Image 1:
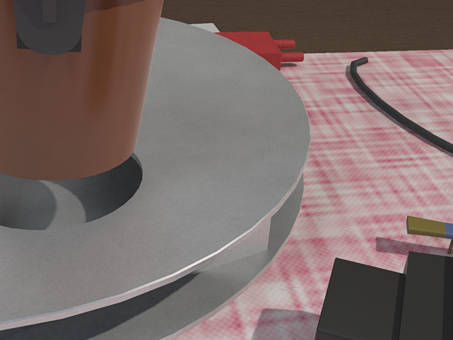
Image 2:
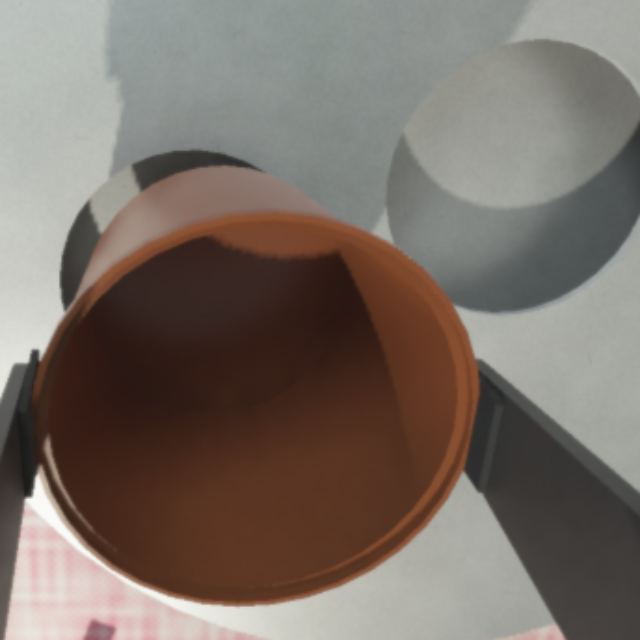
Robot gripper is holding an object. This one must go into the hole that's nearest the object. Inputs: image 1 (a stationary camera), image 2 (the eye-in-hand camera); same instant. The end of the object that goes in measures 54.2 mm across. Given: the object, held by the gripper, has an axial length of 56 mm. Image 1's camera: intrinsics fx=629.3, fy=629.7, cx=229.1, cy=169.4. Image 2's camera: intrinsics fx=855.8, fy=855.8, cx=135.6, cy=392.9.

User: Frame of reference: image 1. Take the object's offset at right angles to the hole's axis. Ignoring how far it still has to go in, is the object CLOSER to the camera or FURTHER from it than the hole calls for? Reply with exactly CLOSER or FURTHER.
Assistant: FURTHER
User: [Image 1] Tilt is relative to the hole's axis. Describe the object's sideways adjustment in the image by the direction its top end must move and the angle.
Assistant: Left, 6°
